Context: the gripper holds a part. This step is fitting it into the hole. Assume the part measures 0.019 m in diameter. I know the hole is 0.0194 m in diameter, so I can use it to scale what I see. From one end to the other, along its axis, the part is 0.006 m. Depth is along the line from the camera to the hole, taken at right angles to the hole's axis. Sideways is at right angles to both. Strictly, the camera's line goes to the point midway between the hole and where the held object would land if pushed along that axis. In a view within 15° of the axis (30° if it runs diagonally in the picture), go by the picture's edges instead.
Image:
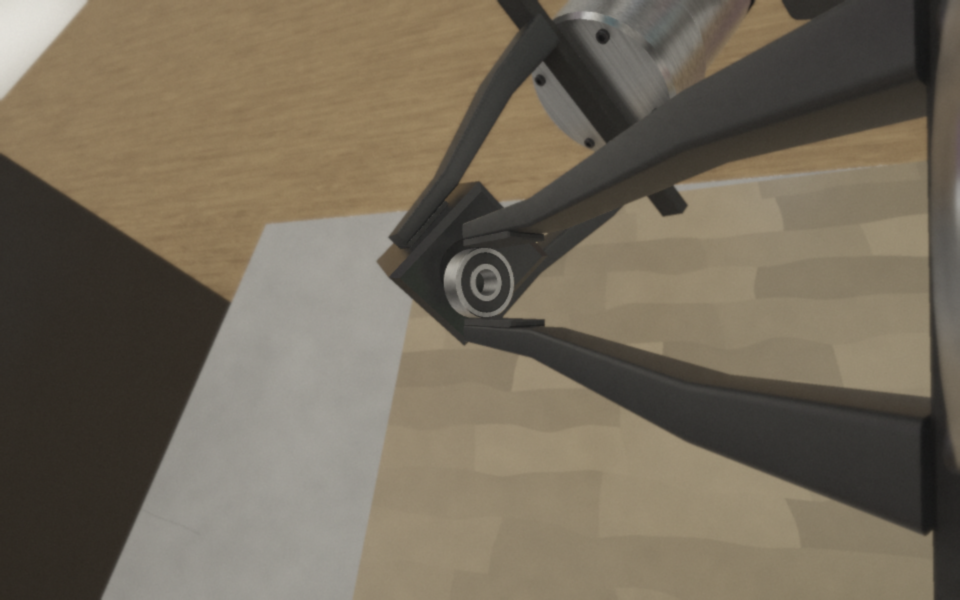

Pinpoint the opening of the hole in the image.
(471, 270)
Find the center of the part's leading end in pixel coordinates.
(473, 283)
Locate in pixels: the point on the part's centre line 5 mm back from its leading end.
(483, 282)
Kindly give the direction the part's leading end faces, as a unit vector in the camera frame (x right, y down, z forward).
[-0.56, 0.01, 0.83]
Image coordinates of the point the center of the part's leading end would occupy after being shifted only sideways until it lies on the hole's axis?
(487, 277)
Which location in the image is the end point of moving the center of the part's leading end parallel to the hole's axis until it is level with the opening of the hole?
(459, 275)
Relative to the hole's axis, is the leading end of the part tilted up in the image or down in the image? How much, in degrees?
down, 17.5°
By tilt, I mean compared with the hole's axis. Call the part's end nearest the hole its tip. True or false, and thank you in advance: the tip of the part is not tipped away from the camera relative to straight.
True
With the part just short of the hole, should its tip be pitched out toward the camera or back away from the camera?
Back away from the camera
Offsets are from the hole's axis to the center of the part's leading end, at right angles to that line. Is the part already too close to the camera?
Yes
